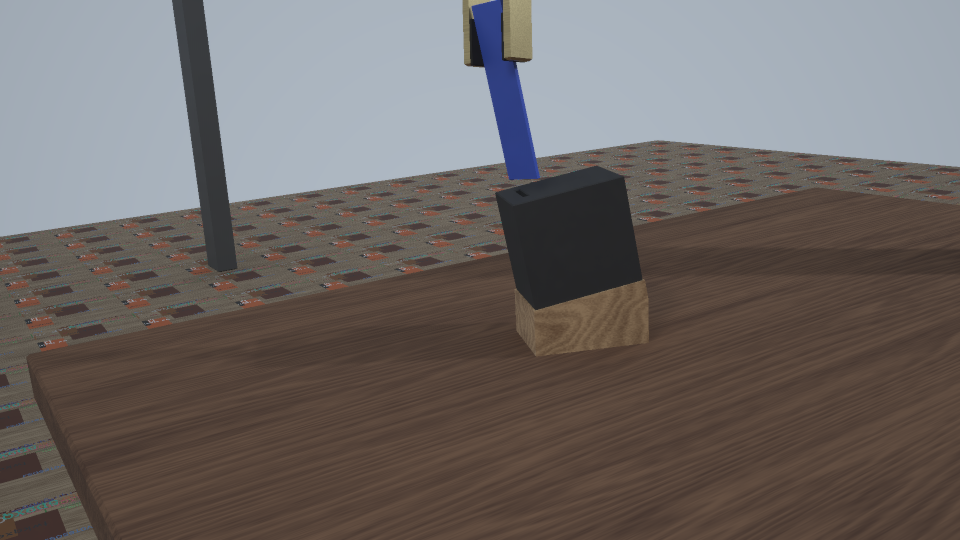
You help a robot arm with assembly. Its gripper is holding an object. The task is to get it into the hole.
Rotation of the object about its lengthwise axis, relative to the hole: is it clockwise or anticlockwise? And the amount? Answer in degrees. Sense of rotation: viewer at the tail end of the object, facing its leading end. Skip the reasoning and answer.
34° anticlockwise
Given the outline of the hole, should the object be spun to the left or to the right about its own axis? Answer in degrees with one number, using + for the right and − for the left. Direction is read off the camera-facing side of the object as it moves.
-34
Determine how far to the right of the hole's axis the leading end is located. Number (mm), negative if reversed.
+3.0
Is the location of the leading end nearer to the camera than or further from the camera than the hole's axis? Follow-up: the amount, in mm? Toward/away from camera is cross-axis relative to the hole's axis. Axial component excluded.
Unclear from this view: probably between 4.0 mm nearer and 8.0 mm further. I'd look again from closer, or from another side.
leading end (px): (524, 179)
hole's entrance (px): (521, 192)
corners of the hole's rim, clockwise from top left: (514, 190), (519, 189), (529, 195), (523, 196)
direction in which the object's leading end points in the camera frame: [0.22, 0.93, 0.28]
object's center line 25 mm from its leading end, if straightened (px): (514, 134)
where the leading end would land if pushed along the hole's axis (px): (527, 191)
